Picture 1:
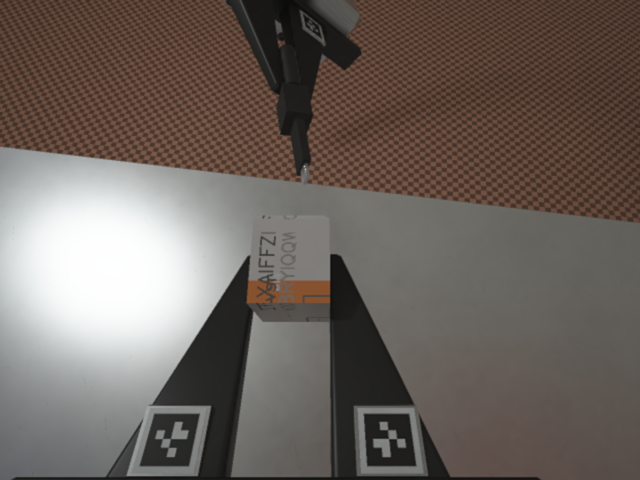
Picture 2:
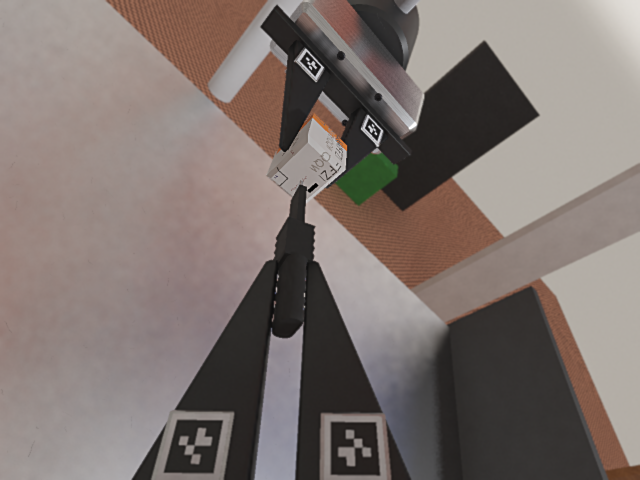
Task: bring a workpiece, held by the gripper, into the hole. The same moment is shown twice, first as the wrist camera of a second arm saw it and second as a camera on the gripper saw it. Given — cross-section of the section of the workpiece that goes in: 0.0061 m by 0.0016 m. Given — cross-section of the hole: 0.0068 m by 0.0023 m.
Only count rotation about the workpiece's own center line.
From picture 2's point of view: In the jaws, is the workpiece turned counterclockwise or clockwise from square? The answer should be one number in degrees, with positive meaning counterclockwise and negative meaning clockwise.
-25
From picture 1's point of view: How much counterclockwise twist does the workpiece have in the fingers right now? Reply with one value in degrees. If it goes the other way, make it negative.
25
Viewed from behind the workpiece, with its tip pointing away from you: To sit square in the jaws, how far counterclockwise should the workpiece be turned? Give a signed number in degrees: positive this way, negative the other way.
25
